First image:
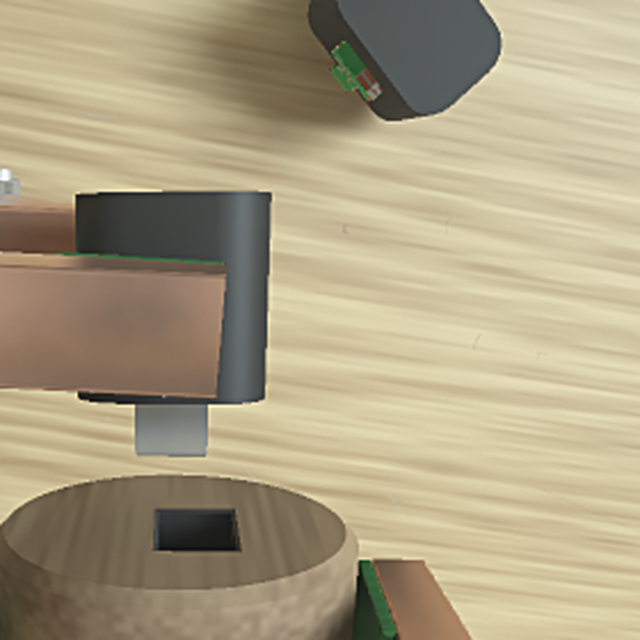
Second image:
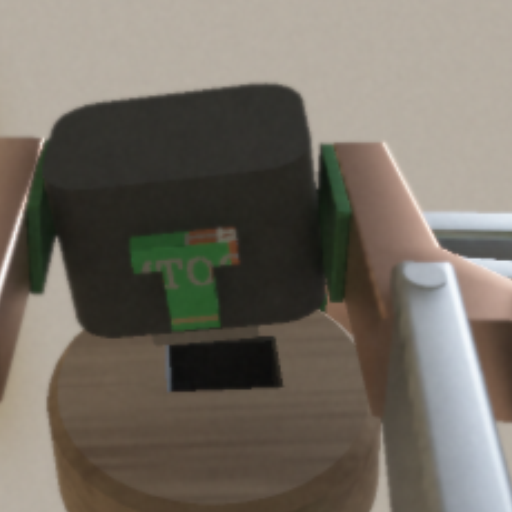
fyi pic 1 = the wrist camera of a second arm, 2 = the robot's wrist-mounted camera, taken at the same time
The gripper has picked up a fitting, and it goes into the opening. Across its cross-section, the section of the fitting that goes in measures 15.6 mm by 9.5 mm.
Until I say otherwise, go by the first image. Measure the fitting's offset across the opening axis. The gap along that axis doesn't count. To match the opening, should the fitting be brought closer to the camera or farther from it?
Closer
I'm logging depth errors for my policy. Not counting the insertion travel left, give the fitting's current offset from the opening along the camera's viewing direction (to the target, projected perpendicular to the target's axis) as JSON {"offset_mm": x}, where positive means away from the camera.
{"offset_mm": 2.2}
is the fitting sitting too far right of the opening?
no
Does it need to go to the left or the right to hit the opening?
right
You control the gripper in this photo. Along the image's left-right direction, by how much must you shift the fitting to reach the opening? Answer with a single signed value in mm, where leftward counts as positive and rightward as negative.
-3.3 mm
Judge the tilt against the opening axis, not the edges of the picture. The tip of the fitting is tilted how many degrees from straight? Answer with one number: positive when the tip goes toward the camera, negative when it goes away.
+4.9°
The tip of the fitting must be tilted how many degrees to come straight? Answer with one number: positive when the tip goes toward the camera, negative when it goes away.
-4.9°
